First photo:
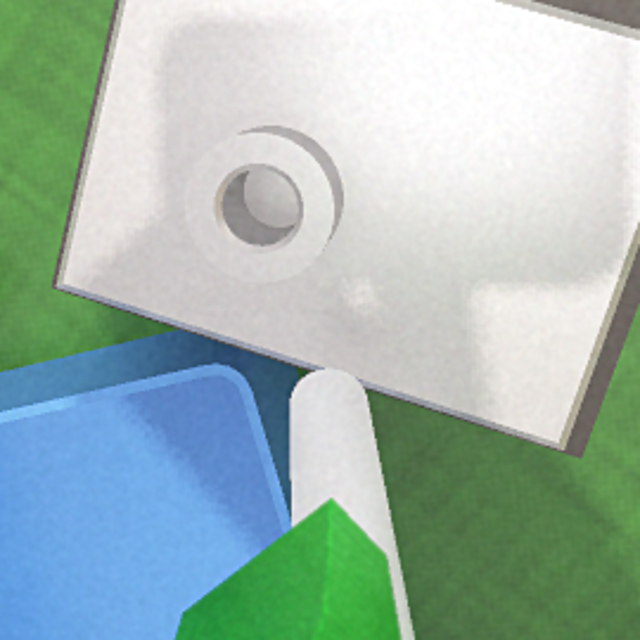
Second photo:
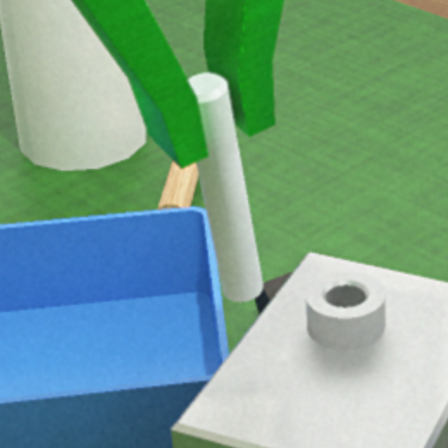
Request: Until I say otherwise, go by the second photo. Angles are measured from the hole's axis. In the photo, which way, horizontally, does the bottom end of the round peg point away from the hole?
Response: Right
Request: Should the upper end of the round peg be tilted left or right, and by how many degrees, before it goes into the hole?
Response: Right, 5 degrees
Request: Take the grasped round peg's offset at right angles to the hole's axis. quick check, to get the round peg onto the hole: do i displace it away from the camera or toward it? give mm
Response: away from the camera, 7.2 mm
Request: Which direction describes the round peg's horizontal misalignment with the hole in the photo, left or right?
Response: Left
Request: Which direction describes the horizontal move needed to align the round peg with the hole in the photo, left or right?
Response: Right
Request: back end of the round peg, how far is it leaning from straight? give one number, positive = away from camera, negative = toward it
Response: -9°
